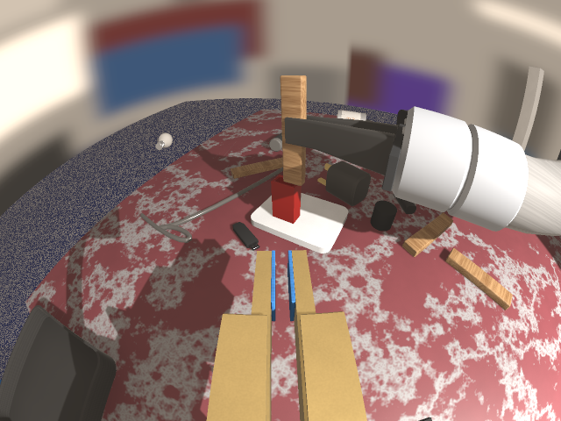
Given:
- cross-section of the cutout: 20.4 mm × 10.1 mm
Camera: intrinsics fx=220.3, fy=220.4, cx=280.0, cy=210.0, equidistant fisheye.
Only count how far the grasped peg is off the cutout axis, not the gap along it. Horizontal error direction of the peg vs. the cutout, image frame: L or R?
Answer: R
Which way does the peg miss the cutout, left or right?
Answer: right
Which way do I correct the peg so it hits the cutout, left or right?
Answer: left
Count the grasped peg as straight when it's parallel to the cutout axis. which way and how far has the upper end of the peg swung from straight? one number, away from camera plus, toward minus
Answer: +2°
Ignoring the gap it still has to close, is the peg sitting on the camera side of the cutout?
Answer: Yes
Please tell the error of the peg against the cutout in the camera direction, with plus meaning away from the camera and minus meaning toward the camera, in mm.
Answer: -4 mm
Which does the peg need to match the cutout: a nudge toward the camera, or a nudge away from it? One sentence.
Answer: It needs a nudge away from the camera.
